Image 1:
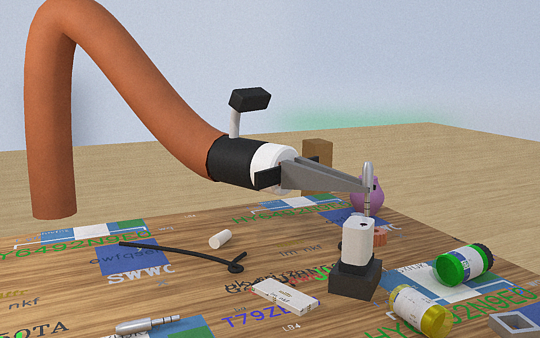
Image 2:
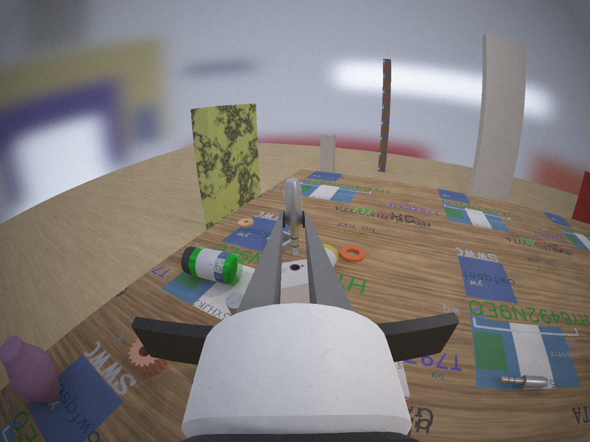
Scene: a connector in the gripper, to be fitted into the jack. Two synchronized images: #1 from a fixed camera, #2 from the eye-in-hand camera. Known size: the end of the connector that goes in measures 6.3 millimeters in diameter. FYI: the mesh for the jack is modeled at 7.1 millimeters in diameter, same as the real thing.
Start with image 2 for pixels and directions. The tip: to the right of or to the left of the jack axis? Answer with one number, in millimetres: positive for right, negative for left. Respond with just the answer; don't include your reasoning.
0

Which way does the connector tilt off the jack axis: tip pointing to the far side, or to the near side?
far side

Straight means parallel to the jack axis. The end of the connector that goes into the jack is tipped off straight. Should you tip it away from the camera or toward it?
toward
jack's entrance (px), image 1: (363,224)
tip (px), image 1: (366,216)
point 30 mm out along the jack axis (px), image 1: (365,199)
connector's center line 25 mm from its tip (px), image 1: (367,195)
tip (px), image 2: (295,254)
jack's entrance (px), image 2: (295,267)
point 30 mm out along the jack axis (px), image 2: (294,235)
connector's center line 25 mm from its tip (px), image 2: (294,227)
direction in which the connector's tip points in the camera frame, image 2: [0.04, 0.87, 0.49]
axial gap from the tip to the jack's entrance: 11 mm
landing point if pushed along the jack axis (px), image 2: (295,264)
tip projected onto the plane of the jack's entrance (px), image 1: (366,225)

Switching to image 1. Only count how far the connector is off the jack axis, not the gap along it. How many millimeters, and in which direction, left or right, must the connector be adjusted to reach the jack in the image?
3 mm, left
